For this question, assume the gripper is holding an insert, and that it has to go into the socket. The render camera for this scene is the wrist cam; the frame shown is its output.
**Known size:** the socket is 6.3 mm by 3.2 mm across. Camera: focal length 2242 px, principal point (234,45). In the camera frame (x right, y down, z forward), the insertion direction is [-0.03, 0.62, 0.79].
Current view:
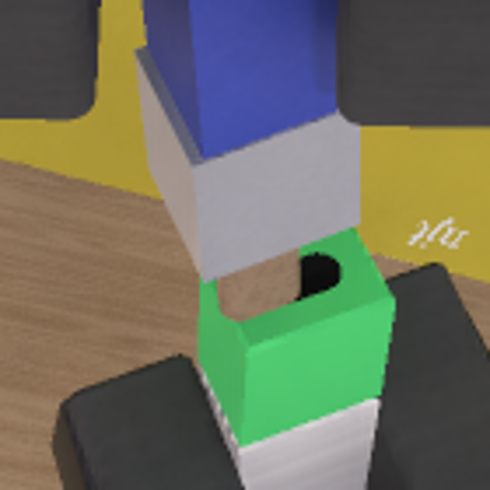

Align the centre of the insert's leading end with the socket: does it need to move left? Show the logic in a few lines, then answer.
Tip at (259,297), socket at (298,279)
Gap along the axis ≈ 0.3 mm
Pushed straight in, it lands at (259,300)
Its miss has a component of 36.6 px left
Scale that way ≈ 14.53 px/mm
Offset = 36.6 / 14.53 = 2.5 mm
Answer: No
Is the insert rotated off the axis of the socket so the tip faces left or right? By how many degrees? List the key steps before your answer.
Tip at (259,297)
30 mm back along its center line: (242,27)
If it were straight, that would be at (279,23)
The difference has a component of 36.5 px left
At about 17.26 px/mm, that's 36.5 / 17.26 = 2.1 mm
Its back end leans asin(2.1 / 30) = 4° that way, so its tip points right
Answer: 4 degrees right
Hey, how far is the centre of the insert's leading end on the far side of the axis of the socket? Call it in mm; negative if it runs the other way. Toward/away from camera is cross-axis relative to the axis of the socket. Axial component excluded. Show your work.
Tip at (259,297), socket at (298,279)
Gap along the axis ≈ 0.3 mm
Pushed straight in, it lands at (259,300)
Its miss has a component of 23.8 px closer to the camera
Scale that way ≈ 12.37 px/mm
Offset = 23.8 / 12.37 = 1.9 mm
Answer: -1.9
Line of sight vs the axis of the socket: 32 degrees
